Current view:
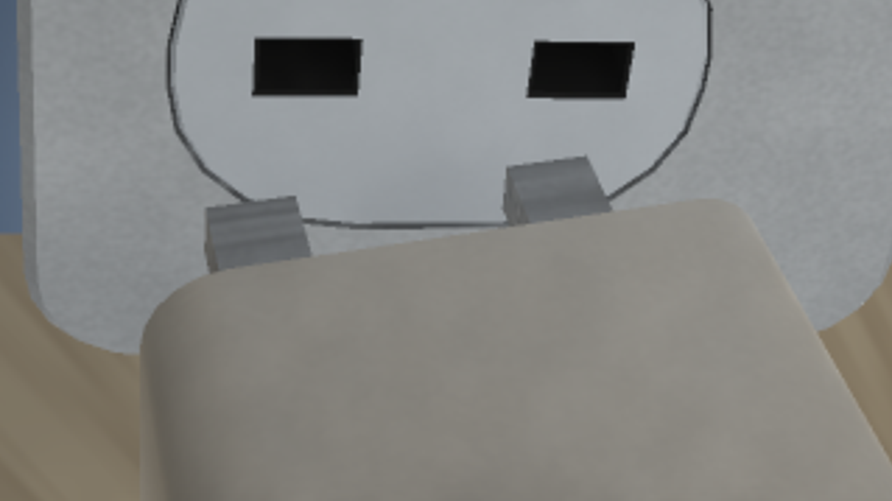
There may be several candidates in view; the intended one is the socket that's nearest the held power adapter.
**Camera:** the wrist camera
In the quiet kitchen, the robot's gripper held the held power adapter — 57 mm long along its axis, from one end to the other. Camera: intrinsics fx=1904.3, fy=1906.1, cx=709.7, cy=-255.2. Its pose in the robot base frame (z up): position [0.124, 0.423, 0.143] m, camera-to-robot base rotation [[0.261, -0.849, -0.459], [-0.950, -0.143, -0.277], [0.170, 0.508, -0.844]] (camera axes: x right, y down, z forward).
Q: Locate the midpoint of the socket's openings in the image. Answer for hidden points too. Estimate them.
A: (446, 69)

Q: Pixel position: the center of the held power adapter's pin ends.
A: (400, 197)

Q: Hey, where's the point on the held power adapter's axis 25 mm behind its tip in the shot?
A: (488, 453)

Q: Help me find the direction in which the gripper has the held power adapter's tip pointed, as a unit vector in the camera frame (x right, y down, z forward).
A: [-0.36, -0.45, 0.82]

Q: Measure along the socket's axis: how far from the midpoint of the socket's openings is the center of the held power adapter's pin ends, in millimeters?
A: 14.6 mm

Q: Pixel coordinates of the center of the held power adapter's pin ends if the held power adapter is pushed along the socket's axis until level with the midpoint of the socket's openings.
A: (394, 69)

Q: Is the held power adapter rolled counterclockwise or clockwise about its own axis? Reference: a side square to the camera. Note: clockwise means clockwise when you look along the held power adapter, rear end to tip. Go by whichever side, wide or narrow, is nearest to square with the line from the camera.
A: Clockwise

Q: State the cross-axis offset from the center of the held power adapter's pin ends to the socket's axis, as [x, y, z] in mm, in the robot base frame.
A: [0.5, -4.1, 0.0]

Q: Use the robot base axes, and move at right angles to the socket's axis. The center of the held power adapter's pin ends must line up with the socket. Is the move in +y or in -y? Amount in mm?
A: -y, 4.1 mm

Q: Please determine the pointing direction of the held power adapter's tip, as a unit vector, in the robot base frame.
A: [-0.09, 0.18, -0.98]

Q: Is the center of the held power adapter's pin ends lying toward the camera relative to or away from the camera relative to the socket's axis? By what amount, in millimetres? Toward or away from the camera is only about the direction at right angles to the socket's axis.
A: Toward, 0.5 mm

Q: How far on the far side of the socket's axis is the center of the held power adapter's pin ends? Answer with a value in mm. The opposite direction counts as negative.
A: -0.5

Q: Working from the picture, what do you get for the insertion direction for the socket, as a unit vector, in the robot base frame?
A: [0.00, 0.00, -1.00]

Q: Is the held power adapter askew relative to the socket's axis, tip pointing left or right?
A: Left

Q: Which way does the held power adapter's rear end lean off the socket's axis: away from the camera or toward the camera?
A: Toward

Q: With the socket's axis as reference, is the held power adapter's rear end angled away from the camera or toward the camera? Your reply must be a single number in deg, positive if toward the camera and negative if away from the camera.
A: 2

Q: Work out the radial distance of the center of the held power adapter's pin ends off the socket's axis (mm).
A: 4.1 mm
